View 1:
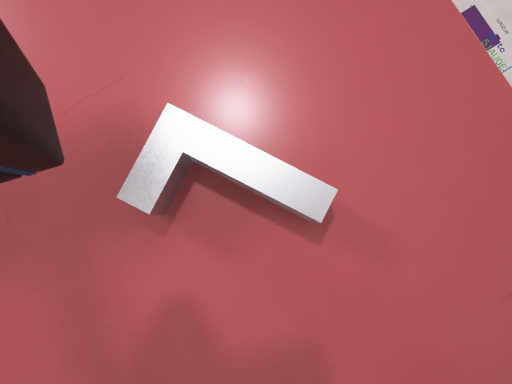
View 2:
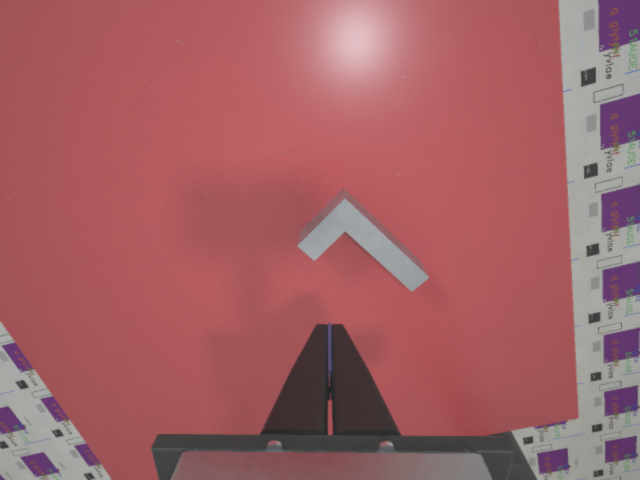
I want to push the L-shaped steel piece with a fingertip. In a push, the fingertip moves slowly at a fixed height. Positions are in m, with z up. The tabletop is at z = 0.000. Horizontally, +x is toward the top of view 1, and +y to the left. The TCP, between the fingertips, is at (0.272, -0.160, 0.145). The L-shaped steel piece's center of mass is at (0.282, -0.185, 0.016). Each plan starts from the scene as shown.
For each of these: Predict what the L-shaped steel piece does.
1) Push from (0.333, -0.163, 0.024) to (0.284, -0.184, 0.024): It slides, and turns counterclockwise by about 25° (seen from above).
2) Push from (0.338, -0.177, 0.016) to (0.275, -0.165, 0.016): It slides, and turns counterclockwise by about 40° (seen from above).
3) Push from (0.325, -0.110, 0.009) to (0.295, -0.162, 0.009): It slides along with almost no turn.
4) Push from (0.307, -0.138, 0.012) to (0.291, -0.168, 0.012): It slides along with almost no turn.
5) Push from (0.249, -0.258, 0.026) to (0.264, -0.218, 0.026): It slides along with almost no turn.
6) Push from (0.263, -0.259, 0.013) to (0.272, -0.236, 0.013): It slides along with almost no turn.
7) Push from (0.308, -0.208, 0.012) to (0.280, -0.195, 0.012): It slides, and turns clockwise by about 25° (seen from above).
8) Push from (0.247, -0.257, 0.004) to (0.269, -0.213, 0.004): It slides along with almost no turn.
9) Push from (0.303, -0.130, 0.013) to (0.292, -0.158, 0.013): It slides along with almost no turn.
